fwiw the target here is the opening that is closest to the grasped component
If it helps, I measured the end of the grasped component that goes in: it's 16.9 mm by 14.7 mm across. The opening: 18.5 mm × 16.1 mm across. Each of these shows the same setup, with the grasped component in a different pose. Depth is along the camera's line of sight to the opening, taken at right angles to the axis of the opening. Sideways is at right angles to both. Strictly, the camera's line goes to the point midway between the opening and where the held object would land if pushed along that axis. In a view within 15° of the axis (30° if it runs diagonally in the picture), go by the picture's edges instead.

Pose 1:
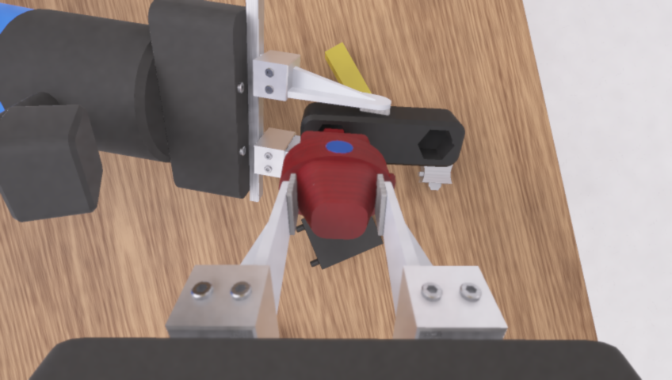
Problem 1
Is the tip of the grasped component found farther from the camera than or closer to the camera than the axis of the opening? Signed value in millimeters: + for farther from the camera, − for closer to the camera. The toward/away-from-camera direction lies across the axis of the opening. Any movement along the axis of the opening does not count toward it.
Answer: 0

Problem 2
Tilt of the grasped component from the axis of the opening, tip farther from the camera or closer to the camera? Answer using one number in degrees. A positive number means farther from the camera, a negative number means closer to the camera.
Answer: -1

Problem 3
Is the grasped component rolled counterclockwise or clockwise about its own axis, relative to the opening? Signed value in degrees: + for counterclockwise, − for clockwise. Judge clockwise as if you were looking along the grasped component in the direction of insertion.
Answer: -2
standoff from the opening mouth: 0 mm

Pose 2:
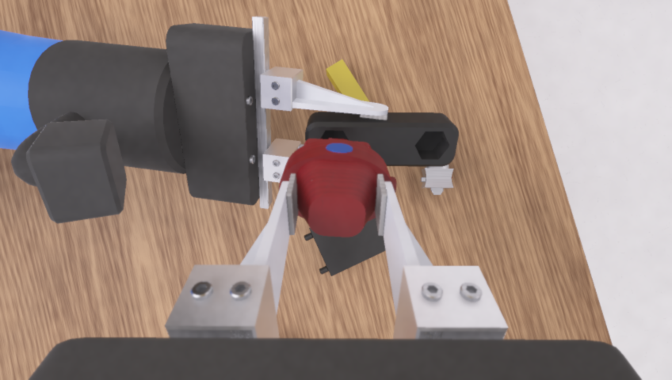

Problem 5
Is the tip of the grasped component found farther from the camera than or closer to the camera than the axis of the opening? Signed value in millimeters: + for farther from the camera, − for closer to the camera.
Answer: -1

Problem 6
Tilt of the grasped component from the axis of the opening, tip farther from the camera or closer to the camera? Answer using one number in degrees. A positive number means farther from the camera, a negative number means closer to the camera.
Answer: +2

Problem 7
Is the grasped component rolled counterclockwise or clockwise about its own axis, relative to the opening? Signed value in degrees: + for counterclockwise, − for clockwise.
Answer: -4
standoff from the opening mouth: 11 mm

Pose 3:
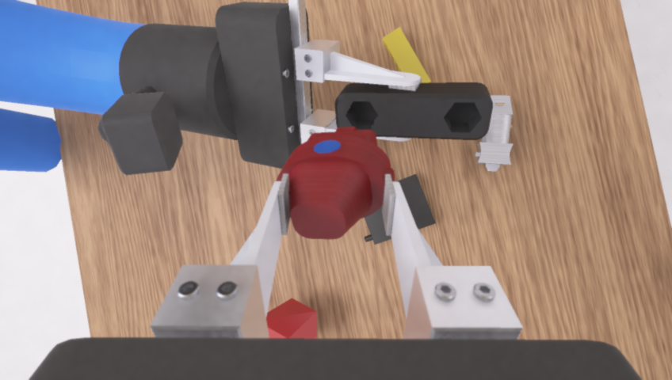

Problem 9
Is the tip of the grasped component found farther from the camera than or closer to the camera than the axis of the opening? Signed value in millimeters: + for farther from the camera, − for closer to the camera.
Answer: +2

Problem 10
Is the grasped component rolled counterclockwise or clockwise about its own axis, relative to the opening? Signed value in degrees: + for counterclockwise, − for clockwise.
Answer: +4
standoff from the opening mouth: 27 mm

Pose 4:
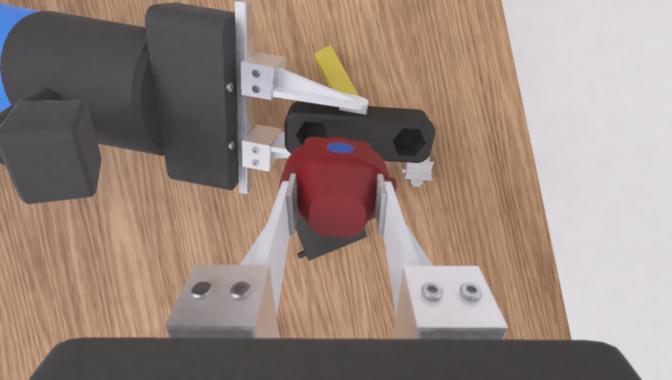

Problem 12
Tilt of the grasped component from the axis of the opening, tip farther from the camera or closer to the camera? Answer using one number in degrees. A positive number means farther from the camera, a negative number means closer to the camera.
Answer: +4

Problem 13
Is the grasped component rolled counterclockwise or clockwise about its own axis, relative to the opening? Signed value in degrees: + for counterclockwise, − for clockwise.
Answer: -2
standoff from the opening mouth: 15 mm

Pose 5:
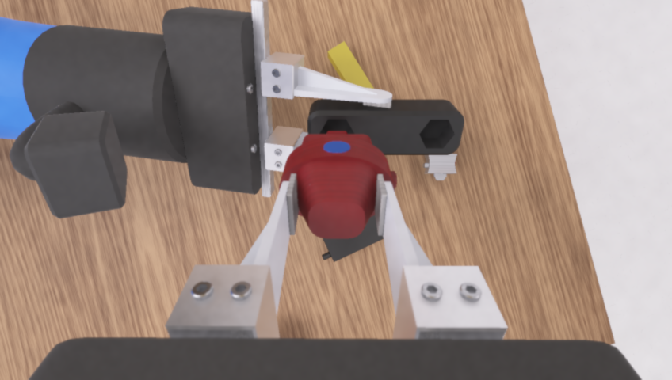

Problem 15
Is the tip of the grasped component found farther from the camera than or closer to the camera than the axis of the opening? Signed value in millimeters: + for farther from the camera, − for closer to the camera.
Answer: 0

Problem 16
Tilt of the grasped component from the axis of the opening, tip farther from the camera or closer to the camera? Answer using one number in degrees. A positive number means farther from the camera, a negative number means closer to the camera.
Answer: 0

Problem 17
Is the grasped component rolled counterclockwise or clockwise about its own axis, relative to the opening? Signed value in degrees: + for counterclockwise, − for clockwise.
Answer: 0
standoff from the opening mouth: 11 mm

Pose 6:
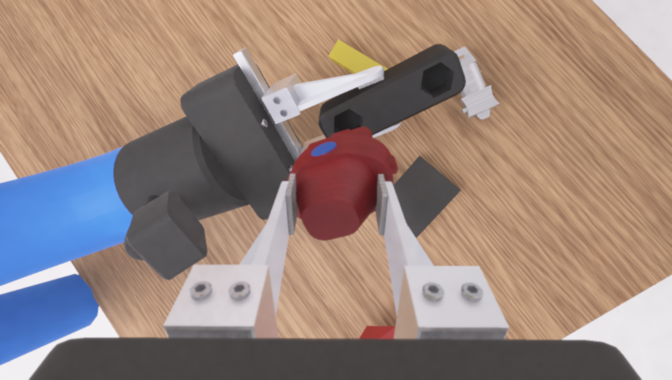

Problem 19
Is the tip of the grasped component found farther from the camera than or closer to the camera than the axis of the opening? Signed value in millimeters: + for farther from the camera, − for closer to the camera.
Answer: -1

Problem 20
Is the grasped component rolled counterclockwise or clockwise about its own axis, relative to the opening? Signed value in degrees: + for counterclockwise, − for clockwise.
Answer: -6
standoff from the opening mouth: 27 mm

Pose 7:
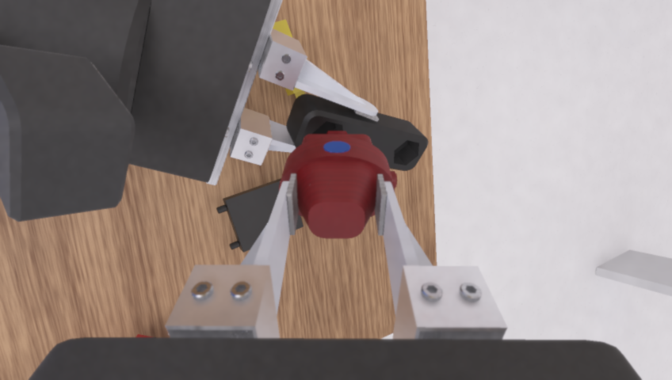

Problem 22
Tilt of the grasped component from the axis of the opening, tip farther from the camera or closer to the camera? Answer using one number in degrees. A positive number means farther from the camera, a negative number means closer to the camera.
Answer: +17

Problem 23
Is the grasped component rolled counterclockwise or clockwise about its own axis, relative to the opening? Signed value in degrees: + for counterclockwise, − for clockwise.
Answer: +22
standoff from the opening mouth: 7 mm

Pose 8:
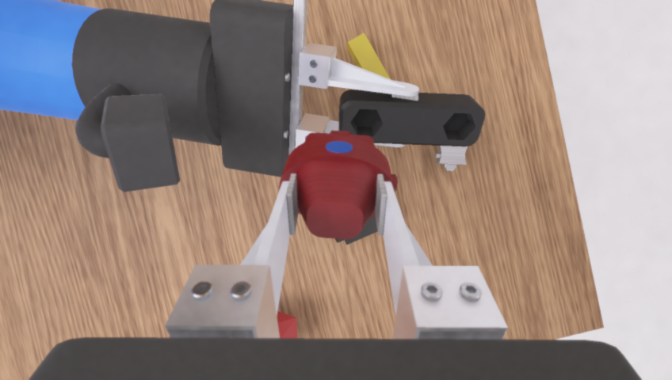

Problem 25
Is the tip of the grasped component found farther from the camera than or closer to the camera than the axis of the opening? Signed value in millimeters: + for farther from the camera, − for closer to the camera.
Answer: -3

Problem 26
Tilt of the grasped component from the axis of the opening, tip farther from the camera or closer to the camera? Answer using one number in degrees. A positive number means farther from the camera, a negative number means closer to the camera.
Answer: +2

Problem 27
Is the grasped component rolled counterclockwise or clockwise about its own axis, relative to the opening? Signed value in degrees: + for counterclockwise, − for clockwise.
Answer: 0
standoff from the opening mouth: 26 mm
